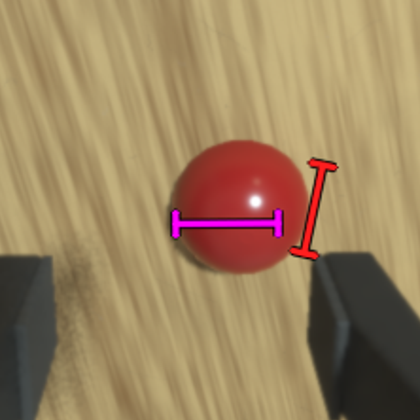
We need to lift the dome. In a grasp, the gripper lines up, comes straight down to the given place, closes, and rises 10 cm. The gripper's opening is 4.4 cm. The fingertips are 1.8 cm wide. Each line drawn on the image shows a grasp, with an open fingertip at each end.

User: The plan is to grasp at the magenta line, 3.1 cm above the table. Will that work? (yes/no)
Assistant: no
